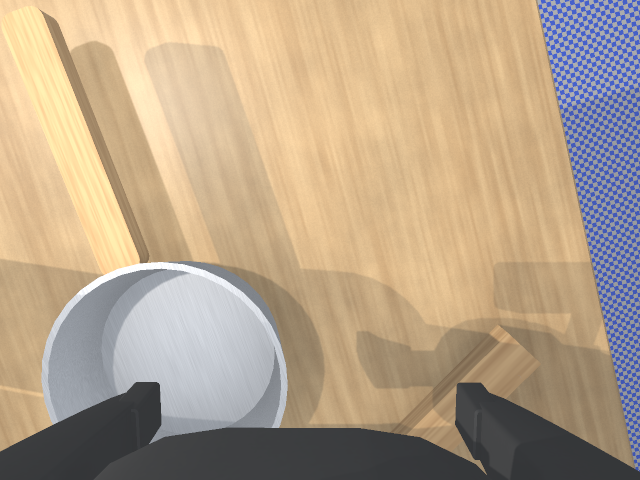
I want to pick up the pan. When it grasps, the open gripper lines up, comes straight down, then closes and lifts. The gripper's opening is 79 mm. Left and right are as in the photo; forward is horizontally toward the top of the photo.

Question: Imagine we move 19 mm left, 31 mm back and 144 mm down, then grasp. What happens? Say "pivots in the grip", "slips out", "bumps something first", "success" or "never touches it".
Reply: pivots in the grip

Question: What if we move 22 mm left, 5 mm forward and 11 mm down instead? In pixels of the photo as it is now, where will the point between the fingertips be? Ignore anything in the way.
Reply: (233, 368)

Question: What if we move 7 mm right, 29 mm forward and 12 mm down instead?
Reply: (332, 287)
